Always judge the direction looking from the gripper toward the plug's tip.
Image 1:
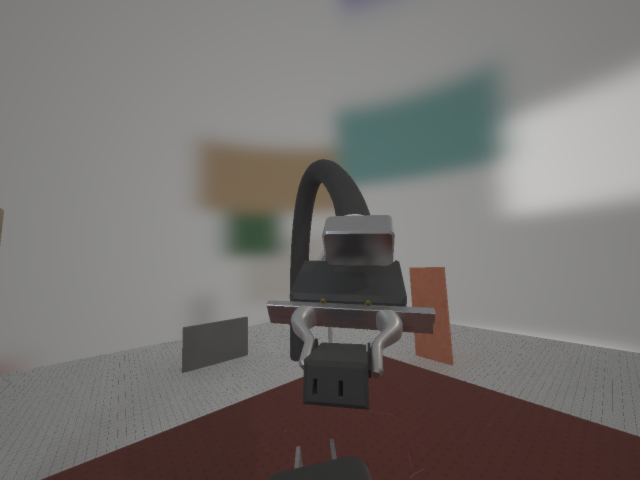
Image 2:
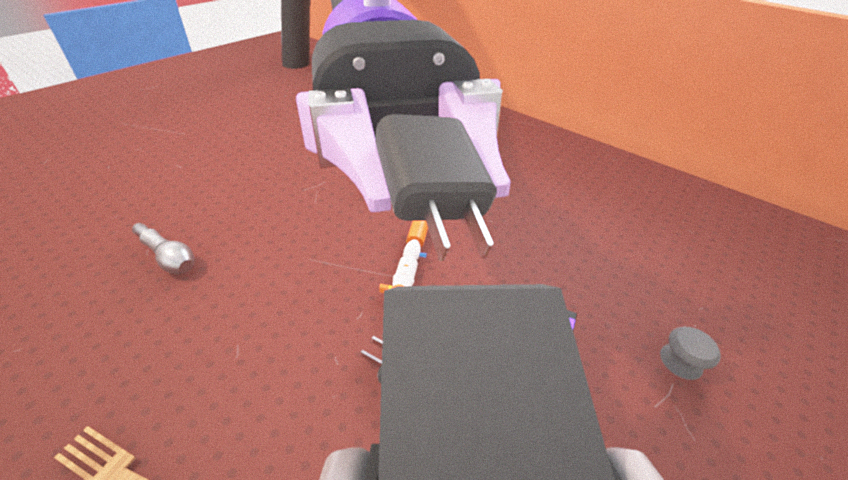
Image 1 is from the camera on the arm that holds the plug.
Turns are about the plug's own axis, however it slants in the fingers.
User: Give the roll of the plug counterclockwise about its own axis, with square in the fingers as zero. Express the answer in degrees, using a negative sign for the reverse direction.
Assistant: 9.5
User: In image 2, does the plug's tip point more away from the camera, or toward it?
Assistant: toward
